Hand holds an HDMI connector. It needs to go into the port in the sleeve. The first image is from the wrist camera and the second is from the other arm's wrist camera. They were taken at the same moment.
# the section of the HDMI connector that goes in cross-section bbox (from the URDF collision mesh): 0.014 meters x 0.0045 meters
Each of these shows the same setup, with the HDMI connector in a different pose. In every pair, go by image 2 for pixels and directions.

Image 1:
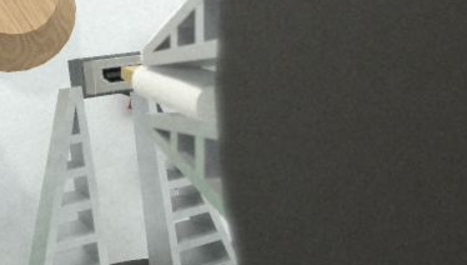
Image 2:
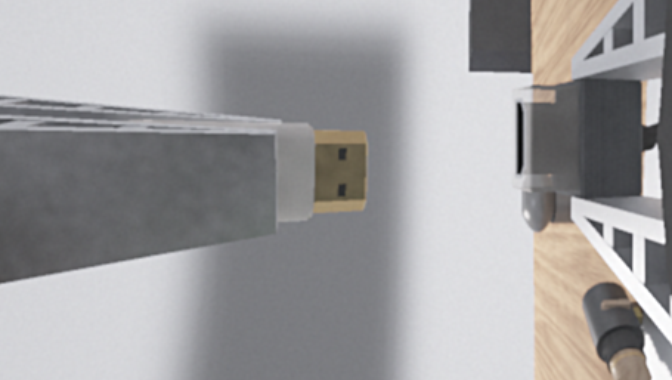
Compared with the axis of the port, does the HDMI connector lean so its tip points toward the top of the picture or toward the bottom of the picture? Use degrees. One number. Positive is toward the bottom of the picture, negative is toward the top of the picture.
+0.3
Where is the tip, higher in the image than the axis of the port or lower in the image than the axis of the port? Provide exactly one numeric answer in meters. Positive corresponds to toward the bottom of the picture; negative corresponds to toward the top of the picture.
+0.0057
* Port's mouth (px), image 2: [520, 138]
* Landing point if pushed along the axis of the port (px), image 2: [520, 167]

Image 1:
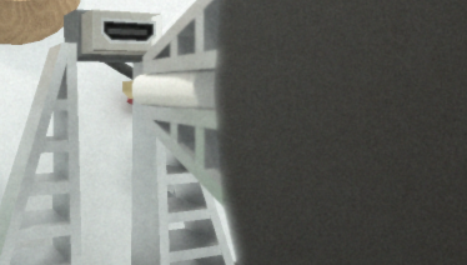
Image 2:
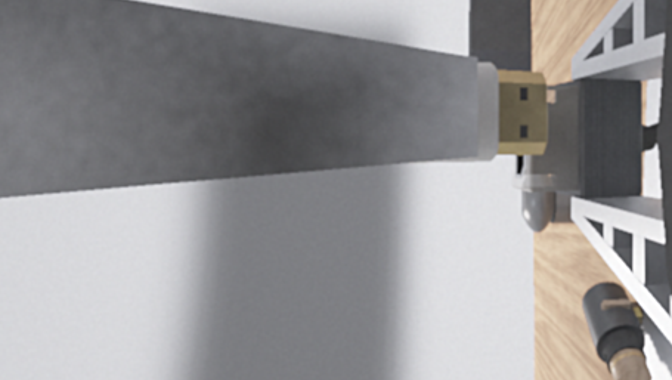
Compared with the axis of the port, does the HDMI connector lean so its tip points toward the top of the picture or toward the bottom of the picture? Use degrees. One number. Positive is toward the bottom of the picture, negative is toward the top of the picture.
0.0
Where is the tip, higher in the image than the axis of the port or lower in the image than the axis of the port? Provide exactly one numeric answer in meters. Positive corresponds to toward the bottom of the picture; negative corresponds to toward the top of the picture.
-0.0045
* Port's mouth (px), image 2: [520, 138]
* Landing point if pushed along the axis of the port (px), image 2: [551, 113]

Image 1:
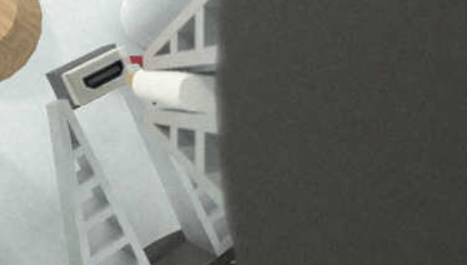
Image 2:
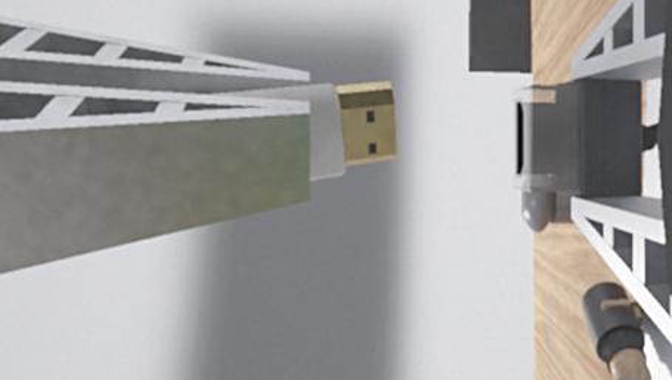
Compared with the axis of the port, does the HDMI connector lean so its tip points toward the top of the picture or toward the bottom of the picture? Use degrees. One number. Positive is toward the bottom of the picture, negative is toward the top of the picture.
-7.7
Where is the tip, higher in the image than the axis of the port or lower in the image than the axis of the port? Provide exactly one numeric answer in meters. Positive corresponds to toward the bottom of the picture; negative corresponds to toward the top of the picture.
-0.0027
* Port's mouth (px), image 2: [520, 138]
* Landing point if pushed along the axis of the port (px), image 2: [528, 124]

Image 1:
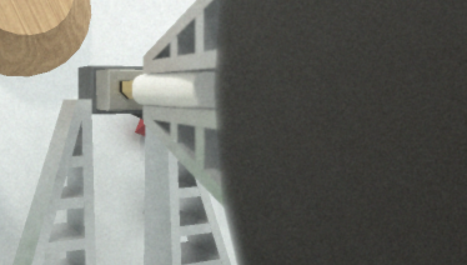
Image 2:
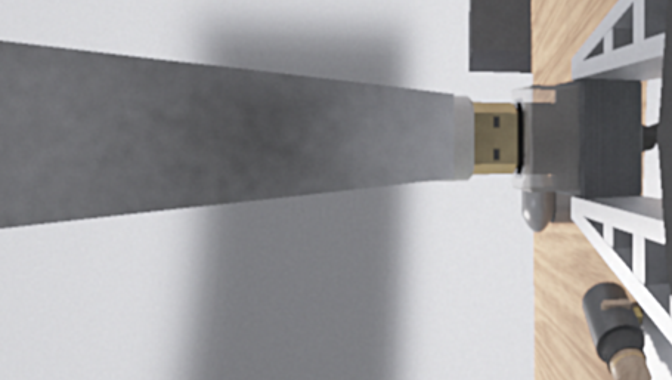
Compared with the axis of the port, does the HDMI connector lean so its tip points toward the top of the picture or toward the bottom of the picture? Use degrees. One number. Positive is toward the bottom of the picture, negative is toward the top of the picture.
0.0
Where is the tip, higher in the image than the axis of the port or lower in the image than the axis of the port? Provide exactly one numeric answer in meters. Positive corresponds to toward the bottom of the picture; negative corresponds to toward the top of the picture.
0.0000
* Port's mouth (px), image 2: [520, 138]
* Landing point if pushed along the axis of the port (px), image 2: [520, 138]

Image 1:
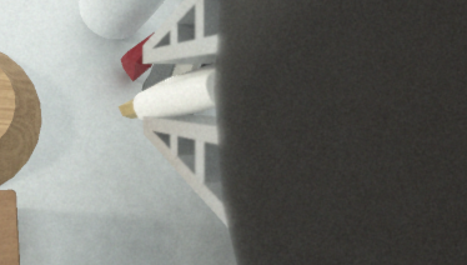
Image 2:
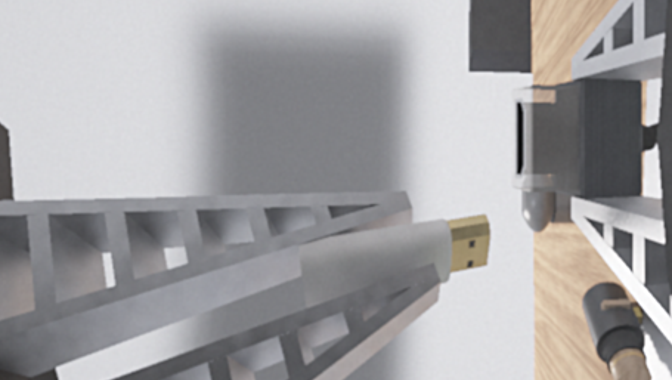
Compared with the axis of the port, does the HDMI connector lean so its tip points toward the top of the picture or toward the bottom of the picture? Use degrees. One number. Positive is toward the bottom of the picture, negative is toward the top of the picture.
-6.3
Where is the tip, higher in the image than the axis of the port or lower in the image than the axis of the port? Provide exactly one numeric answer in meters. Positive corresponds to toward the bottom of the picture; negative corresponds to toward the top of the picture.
+0.0215
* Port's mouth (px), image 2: [520, 138]
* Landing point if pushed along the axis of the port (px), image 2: [495, 242]

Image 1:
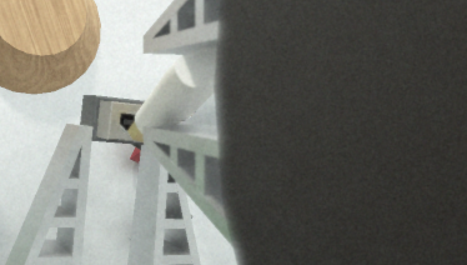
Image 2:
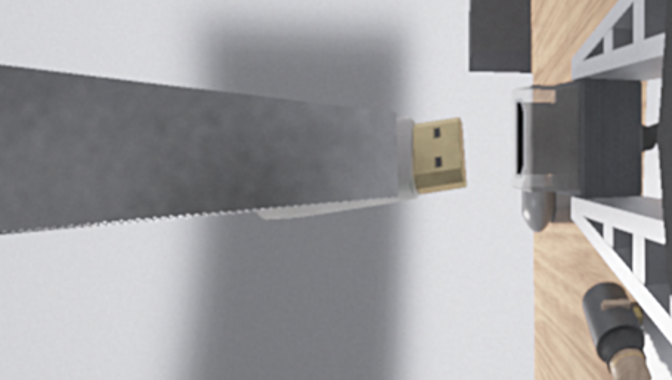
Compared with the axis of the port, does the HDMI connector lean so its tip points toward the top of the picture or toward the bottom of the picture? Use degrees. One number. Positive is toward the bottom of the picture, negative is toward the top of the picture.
-8.7
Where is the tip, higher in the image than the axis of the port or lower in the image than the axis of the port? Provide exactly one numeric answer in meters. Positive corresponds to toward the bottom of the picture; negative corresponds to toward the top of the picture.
+0.0020
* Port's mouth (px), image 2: [520, 138]
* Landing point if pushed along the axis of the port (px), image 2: [521, 148]
